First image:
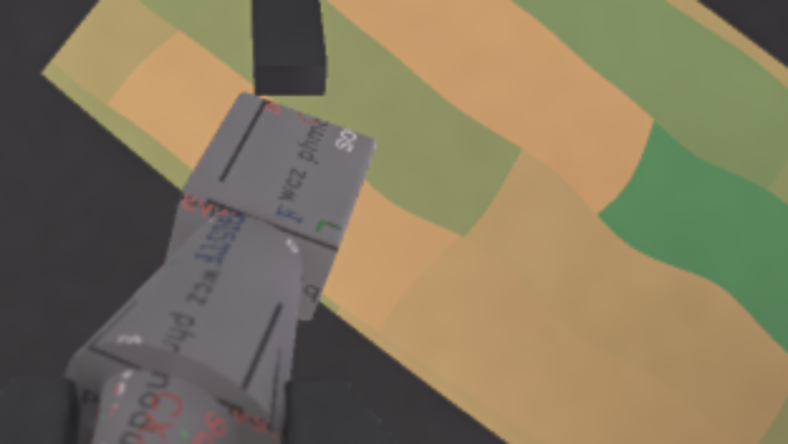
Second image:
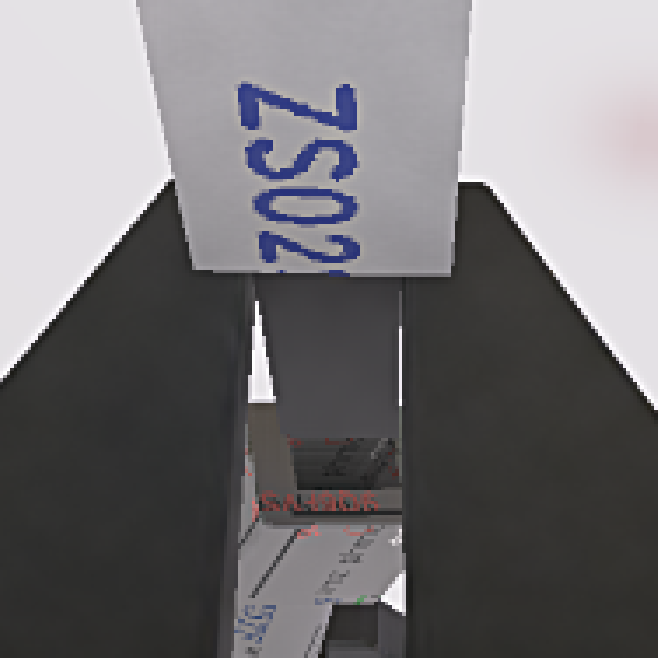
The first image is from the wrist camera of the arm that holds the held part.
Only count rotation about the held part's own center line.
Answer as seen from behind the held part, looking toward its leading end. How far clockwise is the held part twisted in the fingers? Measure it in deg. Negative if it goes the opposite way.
12
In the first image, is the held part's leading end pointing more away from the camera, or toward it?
Away
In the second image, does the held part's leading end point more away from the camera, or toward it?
Toward
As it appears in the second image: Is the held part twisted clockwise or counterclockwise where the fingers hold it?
Counterclockwise
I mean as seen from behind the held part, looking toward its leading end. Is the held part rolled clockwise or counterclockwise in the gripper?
Clockwise
